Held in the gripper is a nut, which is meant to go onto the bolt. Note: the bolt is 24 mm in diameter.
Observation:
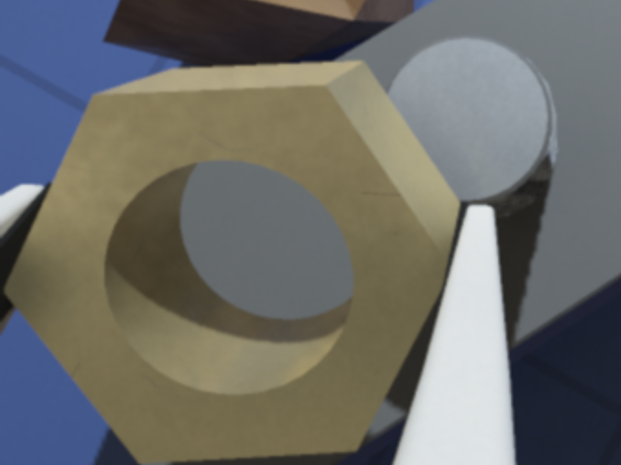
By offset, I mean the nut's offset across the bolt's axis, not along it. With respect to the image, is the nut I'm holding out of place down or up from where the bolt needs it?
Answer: down

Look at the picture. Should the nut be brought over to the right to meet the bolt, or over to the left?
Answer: right

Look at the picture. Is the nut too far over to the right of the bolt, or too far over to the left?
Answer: left

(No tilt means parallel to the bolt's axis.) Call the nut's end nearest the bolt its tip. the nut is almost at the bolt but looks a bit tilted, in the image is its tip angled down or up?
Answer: its tip is angled up.

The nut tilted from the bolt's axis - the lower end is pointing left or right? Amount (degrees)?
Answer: 1° left

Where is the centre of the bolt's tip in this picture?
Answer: [465, 118]

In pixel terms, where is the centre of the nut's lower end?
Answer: [283, 222]

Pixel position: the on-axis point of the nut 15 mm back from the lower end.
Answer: [246, 262]

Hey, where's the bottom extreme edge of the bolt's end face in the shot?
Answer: [464, 200]

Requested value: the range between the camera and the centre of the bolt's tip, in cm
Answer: 13.0 cm

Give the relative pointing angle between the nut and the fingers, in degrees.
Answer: 21

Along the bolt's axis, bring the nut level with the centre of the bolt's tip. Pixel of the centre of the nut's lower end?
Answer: [304, 225]

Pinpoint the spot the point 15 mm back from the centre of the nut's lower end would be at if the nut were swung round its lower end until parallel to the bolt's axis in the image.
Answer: [243, 217]

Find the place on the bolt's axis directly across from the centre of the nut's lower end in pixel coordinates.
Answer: [457, 107]
